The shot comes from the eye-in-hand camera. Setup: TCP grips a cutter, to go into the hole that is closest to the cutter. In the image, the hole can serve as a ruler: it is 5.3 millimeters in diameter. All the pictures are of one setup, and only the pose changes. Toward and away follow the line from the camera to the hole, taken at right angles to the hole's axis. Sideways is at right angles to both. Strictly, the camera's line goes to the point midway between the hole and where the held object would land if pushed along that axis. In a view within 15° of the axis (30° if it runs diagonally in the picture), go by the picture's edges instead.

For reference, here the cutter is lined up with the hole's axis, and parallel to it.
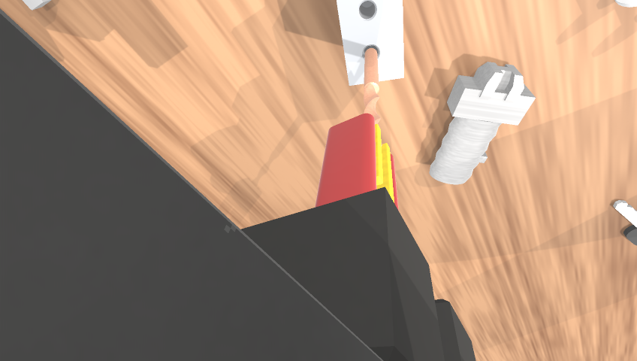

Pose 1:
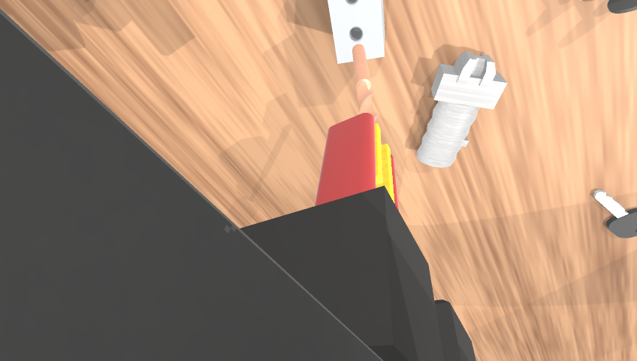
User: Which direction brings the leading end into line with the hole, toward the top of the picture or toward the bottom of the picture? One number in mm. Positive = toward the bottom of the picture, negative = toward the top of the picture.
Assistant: 1
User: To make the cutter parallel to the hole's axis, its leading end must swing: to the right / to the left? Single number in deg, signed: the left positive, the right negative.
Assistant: -8
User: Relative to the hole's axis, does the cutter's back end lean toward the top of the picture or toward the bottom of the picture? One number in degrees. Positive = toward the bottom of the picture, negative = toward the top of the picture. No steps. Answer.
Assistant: 4

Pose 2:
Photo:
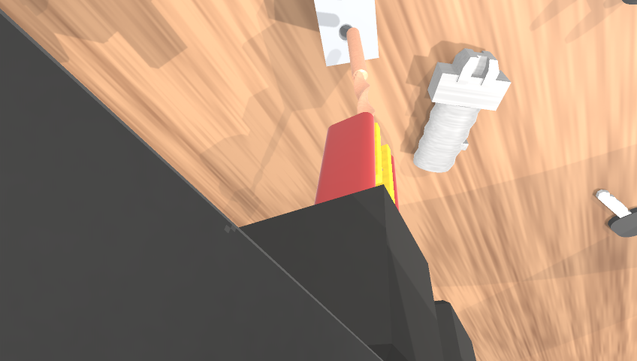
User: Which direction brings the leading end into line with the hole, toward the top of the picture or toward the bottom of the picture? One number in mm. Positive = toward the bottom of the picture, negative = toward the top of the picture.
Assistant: 2
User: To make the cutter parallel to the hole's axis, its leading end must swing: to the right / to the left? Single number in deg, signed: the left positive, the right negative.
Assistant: -7
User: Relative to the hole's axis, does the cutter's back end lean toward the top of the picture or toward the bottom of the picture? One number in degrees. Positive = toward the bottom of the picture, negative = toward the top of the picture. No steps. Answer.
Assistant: 8

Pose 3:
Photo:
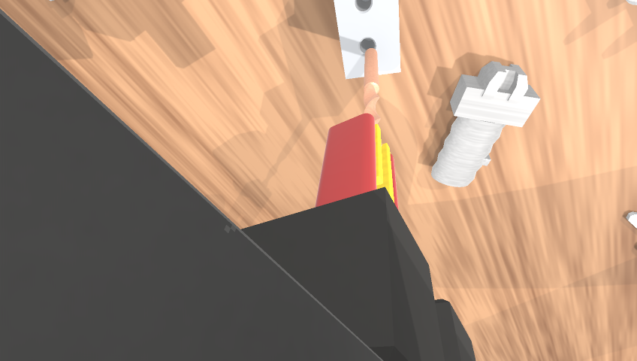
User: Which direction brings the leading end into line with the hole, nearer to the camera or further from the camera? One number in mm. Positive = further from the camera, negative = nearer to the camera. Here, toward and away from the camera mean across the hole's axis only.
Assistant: -2
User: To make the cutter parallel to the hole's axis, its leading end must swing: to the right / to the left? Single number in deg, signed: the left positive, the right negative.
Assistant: -4
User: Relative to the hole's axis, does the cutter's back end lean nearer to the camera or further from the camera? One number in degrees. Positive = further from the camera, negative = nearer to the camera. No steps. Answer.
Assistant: 1

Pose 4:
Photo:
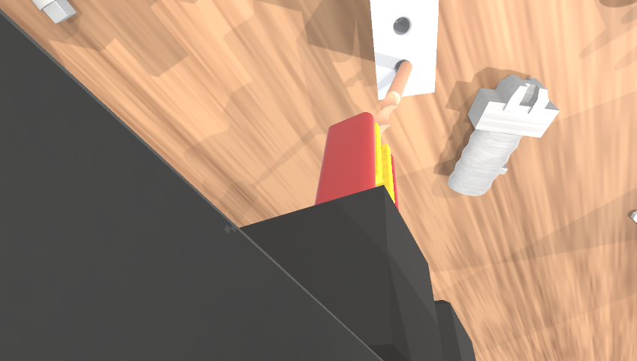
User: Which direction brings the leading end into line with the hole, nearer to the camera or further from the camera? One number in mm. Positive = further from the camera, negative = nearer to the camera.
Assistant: 0
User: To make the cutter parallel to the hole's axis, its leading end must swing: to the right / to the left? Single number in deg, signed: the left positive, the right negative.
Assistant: 12
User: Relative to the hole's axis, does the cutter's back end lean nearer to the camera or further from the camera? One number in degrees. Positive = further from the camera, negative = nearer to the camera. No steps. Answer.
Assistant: -7

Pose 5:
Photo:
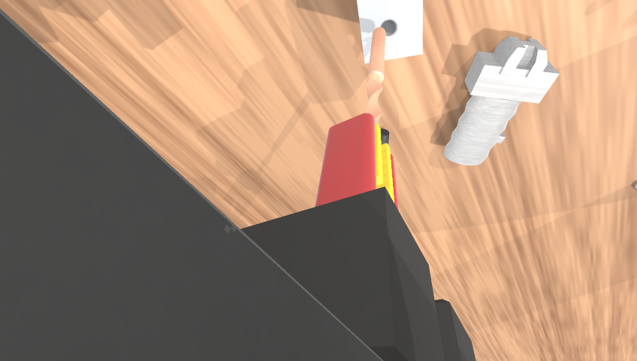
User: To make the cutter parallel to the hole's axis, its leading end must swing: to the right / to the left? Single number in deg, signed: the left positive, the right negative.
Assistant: 2
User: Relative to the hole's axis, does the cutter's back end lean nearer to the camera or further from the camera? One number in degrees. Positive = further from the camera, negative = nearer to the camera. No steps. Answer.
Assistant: 4

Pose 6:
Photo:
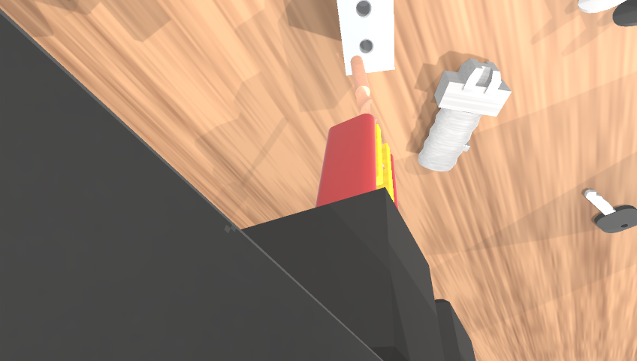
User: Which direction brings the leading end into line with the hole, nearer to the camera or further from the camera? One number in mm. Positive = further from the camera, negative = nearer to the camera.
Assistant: 1
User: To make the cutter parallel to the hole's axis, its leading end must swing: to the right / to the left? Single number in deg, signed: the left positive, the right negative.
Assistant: -6
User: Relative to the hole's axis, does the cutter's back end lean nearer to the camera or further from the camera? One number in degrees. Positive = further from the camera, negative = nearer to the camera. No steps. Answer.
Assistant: -3

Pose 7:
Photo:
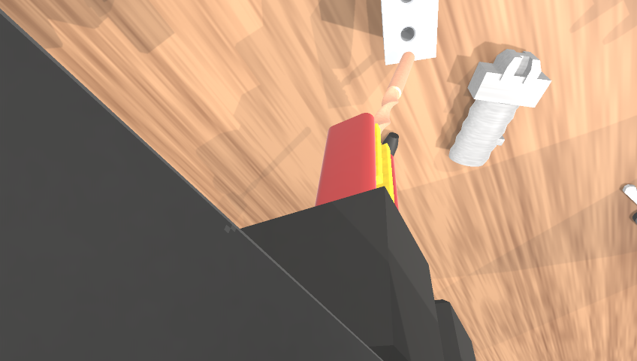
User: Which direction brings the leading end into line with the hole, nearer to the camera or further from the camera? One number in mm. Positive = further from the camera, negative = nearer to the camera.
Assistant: 0
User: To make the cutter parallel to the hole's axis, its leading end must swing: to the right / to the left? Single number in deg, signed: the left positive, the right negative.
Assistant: 13
